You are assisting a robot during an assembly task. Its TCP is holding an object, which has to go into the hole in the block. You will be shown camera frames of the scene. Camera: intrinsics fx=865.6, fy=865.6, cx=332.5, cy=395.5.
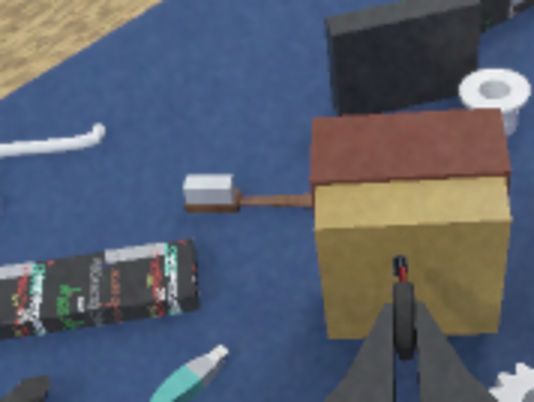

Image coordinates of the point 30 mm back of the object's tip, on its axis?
(405, 354)
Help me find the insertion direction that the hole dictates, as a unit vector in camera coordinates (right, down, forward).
[0.02, -0.81, 0.58]
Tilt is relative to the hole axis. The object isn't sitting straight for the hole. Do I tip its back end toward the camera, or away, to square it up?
Toward
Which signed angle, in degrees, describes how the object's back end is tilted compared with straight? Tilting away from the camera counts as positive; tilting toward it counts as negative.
+7°
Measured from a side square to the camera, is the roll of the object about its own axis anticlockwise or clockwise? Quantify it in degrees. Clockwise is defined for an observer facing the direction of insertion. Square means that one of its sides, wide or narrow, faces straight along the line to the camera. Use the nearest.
Can't tell exactly from this view: probably between 30° clockwise and 10° anticlockwise. I'd look again from closer, or from another side.
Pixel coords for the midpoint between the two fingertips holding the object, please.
(404, 313)
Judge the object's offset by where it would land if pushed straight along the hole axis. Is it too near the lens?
Yes
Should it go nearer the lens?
No
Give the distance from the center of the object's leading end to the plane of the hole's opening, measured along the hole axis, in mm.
8.7 mm
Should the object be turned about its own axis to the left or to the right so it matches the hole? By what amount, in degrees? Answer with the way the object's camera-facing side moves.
Can't tell exactly from this view: somewhere between 13° left and 27° right. A closer look or another angle would help.
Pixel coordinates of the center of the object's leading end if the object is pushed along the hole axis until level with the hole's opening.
(401, 254)
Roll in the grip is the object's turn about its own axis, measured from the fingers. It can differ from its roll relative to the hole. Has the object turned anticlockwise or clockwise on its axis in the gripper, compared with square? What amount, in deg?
Unclear from this view: somewhere between 33° clockwise and 7° anticlockwise. I'd look again from closer, or from another side.
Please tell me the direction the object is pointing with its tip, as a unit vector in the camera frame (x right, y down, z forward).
[0.01, -0.88, 0.48]
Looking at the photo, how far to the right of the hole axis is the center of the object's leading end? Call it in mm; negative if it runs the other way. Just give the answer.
0.8
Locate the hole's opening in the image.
(400, 266)
